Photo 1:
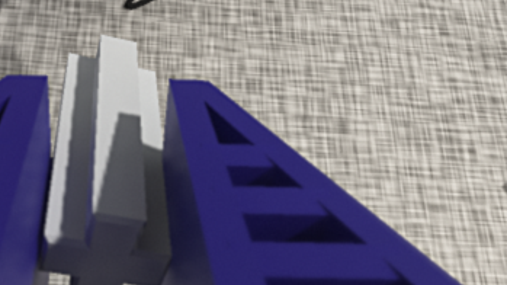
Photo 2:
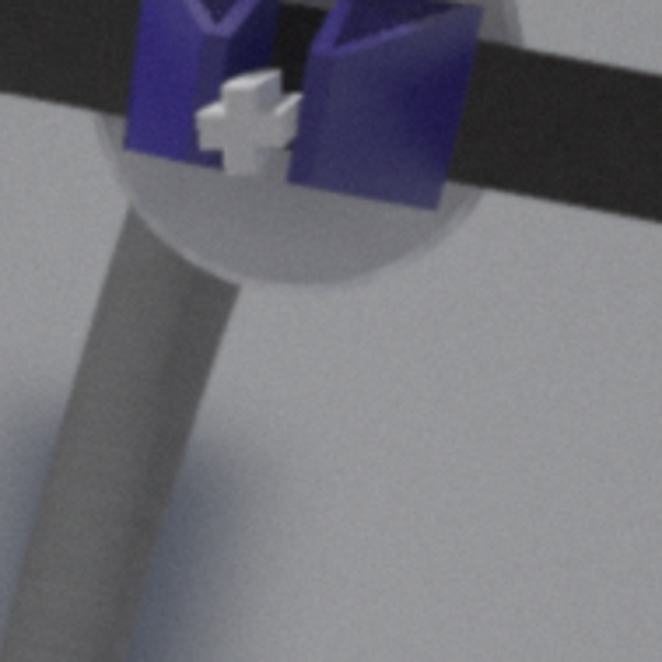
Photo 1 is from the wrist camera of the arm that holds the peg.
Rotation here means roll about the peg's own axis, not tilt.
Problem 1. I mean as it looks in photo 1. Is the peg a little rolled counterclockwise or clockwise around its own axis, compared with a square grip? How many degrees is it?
clockwise, 12°
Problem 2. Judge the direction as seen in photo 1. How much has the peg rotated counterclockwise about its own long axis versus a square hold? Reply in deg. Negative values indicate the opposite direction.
-12
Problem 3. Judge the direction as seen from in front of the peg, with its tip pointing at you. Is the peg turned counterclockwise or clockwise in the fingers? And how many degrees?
counterclockwise, 12°
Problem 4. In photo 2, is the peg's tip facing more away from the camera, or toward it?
toward
